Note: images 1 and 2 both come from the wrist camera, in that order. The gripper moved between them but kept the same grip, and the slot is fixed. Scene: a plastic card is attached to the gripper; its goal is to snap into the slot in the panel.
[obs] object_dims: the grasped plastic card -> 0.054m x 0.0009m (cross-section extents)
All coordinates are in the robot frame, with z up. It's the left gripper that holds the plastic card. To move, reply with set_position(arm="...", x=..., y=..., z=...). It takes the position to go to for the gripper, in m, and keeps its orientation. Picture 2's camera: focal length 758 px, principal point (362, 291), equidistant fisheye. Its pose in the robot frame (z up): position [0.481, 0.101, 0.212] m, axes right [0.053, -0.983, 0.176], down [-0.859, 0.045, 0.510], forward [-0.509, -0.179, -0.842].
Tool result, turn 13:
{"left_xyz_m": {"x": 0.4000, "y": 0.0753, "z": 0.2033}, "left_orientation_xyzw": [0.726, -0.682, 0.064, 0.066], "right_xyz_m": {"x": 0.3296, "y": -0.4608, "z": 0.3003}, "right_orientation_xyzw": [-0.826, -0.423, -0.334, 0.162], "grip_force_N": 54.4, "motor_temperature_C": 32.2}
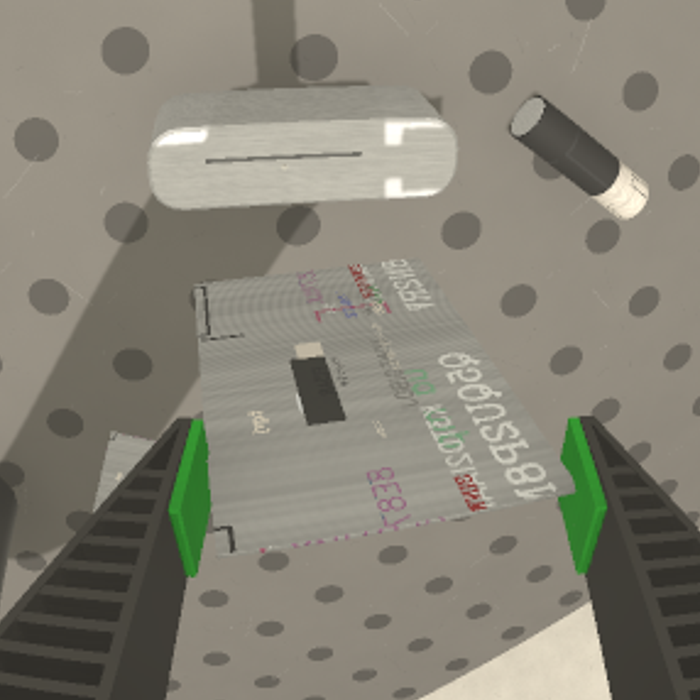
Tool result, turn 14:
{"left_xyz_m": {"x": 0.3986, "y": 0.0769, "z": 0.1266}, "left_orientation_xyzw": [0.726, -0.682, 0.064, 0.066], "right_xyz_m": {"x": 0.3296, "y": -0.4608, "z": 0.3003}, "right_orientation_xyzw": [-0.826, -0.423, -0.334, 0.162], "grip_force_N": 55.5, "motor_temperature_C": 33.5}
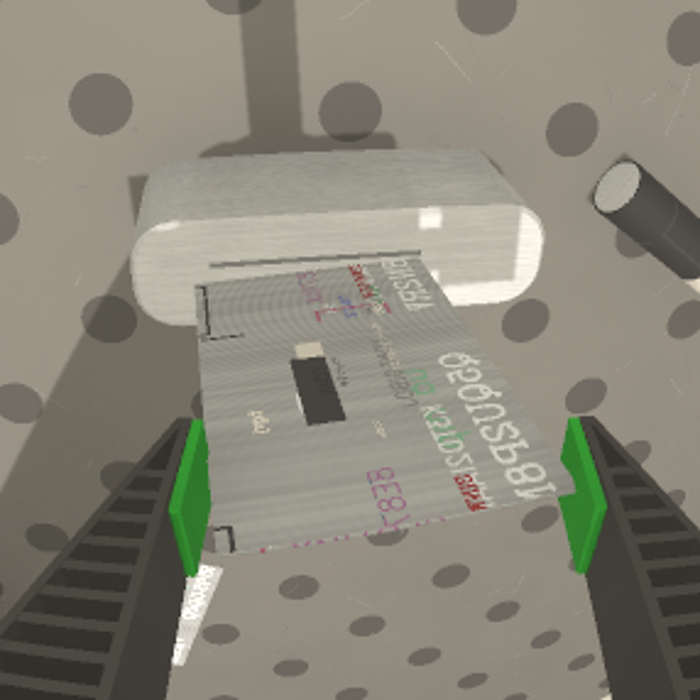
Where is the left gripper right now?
{"x": 0.3986, "y": 0.0769, "z": 0.1266}
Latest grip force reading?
55.5 N
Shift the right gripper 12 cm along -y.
set_position(arm="right", x=0.3296, y=-0.5808, z=0.3003)
